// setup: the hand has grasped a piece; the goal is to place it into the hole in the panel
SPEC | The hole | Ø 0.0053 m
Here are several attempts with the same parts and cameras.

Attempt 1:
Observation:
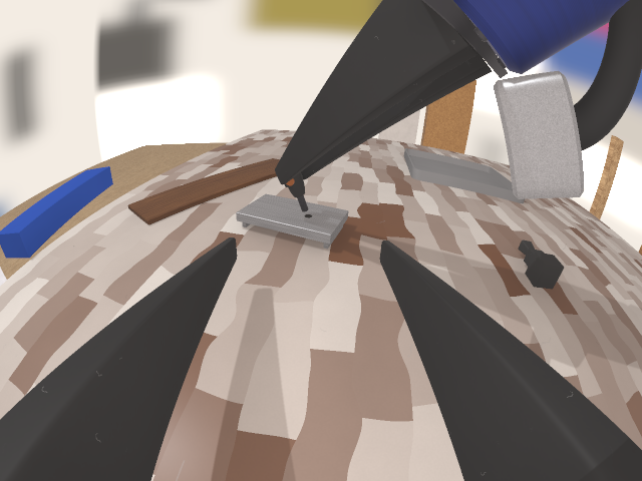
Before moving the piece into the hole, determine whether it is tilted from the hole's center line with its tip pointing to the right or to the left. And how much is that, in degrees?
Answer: right, 19°
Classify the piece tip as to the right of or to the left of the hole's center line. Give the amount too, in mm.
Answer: left, 2.2 mm
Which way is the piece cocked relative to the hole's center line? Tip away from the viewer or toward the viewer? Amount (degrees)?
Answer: away, 8°
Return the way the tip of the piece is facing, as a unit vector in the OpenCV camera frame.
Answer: [0.27, 0.75, 0.61]

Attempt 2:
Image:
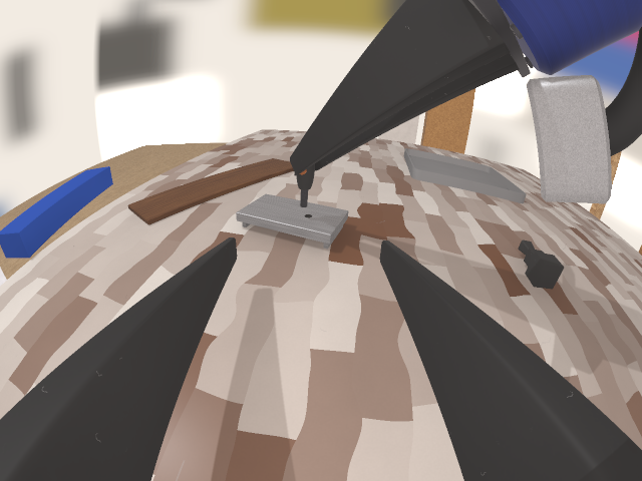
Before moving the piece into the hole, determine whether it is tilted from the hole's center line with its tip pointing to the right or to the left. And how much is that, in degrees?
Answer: left, 1°
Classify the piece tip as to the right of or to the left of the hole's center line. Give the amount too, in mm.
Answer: left, 3.3 mm
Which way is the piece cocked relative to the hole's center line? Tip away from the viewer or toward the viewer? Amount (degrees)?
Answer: away, 1°
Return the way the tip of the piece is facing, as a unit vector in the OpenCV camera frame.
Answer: [-0.07, 0.85, 0.52]

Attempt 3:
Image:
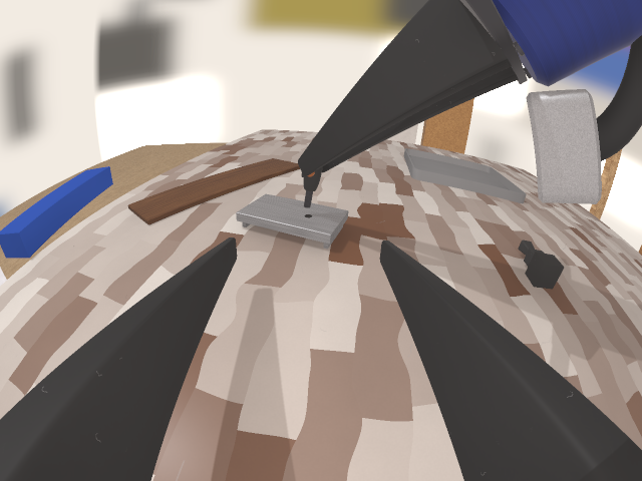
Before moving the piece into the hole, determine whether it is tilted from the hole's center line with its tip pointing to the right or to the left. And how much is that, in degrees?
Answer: left, 6°
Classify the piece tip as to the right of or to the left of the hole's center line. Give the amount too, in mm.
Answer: left, 1.1 mm
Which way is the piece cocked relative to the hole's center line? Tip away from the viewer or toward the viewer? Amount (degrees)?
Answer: away, 2°
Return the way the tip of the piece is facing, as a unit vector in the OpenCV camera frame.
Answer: [-0.17, 0.84, 0.52]

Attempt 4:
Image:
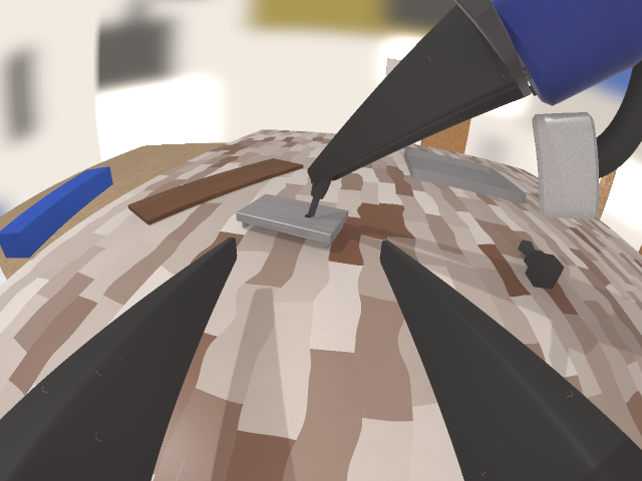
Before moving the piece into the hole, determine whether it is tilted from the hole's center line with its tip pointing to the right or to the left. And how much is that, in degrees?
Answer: left, 15°
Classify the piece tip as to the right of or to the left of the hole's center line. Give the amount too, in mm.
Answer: right, 1.6 mm
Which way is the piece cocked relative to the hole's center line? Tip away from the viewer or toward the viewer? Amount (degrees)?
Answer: toward, 15°
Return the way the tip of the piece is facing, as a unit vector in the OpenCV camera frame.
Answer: [-0.31, 0.92, 0.24]

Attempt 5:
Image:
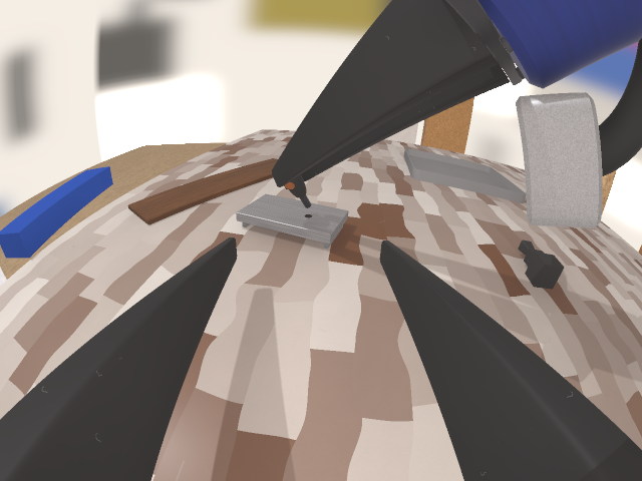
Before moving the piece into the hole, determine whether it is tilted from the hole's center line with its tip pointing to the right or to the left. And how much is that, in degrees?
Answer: right, 23°
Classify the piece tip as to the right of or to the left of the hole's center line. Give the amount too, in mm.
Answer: left, 0.4 mm
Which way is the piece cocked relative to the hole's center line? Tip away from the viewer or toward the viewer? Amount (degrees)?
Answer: away, 25°
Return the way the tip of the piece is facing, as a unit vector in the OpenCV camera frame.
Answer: [0.33, 0.53, 0.78]

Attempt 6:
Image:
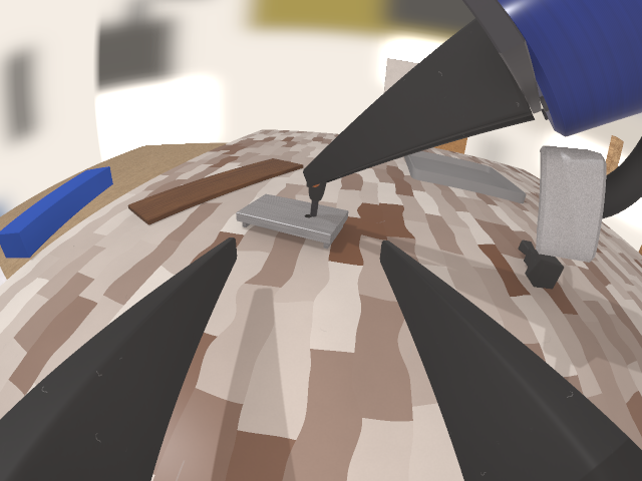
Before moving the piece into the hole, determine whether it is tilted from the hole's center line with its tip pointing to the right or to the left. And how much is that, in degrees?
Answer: left, 3°
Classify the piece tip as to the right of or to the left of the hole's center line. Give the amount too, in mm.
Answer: right, 3.3 mm
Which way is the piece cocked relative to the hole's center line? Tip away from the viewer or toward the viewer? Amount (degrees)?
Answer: away, 4°
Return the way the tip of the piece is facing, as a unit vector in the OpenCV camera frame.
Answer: [-0.12, 0.82, 0.56]

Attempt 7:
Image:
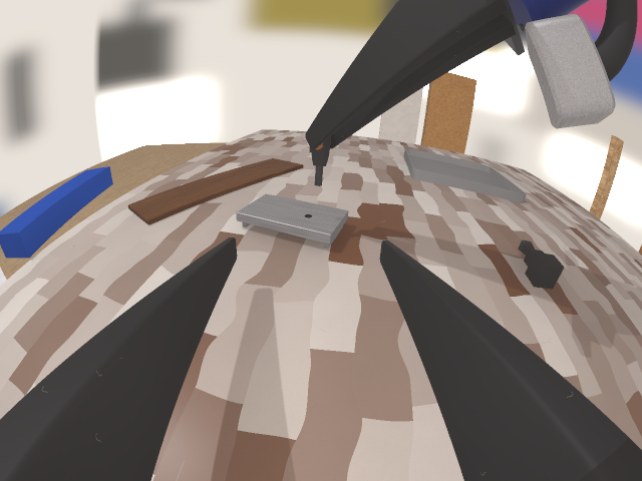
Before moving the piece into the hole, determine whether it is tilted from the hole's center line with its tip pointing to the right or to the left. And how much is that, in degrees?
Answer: 0°
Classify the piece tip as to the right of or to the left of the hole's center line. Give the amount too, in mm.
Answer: right, 5.2 mm
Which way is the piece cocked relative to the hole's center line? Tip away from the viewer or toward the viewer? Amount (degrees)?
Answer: toward, 8°
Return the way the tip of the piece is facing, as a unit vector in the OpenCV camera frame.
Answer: [-0.07, 0.92, 0.39]

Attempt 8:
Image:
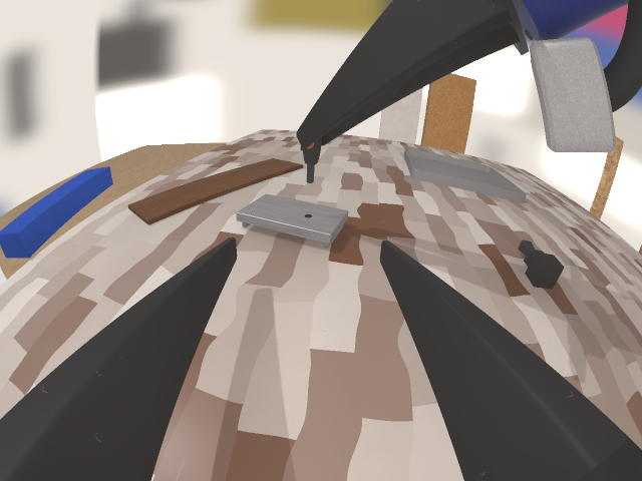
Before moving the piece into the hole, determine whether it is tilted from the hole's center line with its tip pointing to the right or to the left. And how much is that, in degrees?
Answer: 0°
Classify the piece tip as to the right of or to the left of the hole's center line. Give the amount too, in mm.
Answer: 0.0 mm
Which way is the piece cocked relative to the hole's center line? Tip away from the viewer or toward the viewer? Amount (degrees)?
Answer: 0°
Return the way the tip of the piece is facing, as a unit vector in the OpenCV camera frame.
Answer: [-0.06, 0.86, 0.51]
